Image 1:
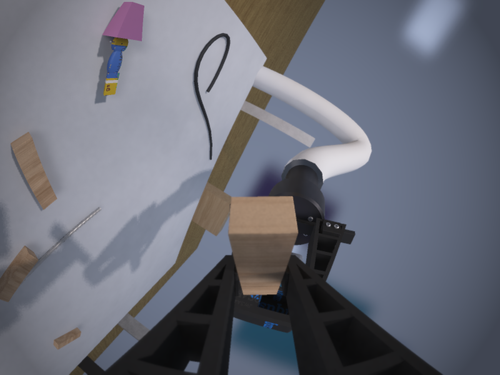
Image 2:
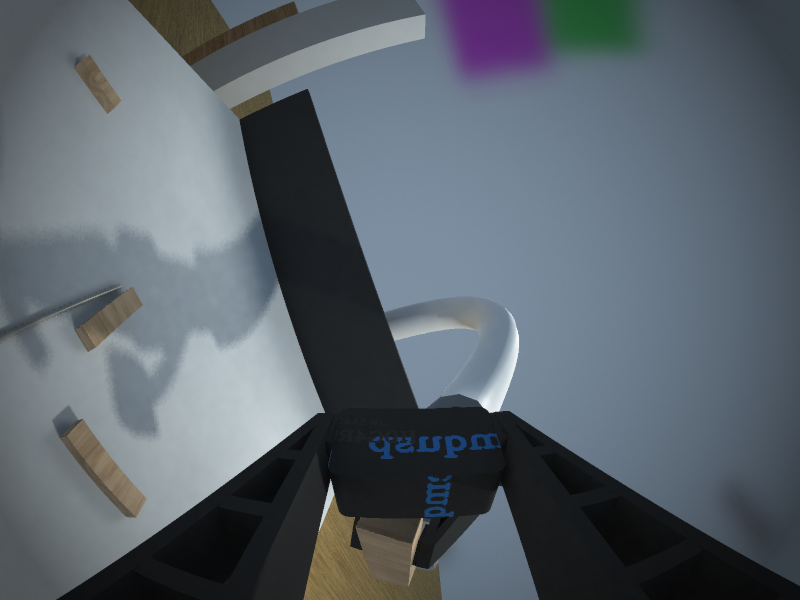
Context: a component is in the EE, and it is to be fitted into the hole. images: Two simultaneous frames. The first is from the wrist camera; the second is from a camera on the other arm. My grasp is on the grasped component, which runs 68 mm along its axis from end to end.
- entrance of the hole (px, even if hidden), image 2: (429,491)
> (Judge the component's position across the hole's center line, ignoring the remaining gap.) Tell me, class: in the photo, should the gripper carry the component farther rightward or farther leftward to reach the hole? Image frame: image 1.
It should carry it farther rightward.
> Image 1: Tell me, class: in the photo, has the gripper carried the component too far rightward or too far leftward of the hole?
It has carried it too far leftward.
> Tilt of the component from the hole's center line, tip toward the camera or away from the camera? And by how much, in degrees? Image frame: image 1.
away, 7 degrees
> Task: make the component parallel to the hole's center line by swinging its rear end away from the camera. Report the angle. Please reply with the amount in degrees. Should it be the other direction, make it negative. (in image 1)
7
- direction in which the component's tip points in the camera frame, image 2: [0.00, -0.88, -0.47]
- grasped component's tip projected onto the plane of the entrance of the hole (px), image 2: (389,499)
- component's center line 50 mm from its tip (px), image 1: (261,243)
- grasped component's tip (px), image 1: (259,284)
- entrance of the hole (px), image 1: (276,300)
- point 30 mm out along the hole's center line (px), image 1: (283,281)
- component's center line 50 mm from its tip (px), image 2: (393,562)
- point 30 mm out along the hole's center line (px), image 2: (424,537)
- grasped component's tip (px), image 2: (390,519)
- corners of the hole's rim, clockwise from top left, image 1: (263,286), (294,294), (288,315), (256,306)
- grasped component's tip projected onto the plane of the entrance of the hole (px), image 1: (258,291)
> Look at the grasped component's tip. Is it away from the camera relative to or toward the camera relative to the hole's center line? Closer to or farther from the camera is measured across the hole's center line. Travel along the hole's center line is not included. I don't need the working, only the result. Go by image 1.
away
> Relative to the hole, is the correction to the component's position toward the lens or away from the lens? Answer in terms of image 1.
Toward the lens
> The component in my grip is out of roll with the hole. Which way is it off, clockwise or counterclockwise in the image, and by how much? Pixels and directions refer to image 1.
Counterclockwise, by 18°.
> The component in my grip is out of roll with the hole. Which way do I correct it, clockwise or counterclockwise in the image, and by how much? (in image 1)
Clockwise, by 18°.
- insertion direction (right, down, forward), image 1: [-0.01, 0.76, 0.65]
